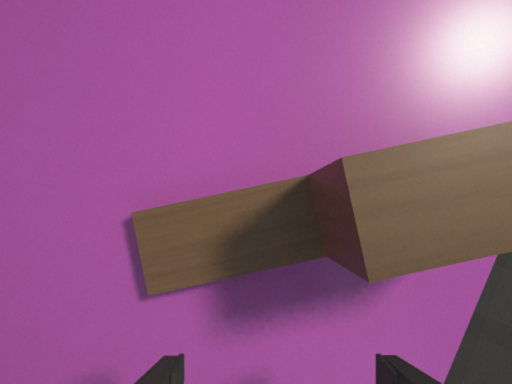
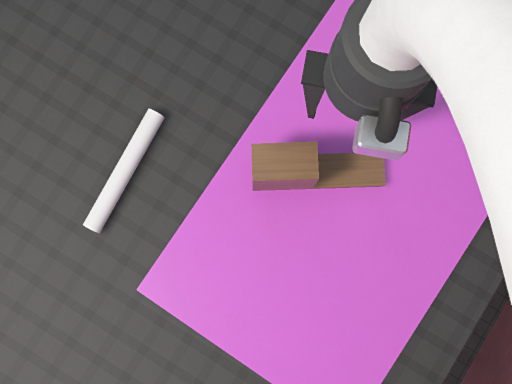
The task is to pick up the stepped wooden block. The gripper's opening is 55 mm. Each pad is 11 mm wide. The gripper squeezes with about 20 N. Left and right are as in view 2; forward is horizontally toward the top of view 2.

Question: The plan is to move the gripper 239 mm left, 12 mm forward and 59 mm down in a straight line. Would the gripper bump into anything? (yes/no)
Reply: yes
